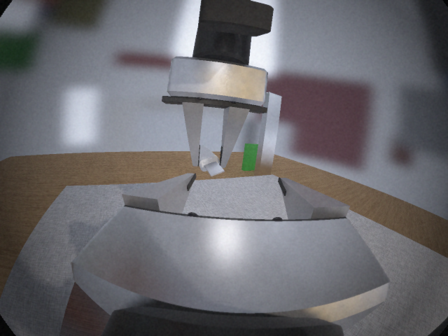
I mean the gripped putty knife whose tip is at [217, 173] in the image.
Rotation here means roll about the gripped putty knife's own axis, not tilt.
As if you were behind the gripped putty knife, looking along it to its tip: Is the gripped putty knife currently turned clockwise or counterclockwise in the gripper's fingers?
clockwise
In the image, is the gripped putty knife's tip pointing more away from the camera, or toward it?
toward
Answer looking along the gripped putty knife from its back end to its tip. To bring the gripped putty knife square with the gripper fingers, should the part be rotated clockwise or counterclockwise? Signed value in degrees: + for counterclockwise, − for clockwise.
21
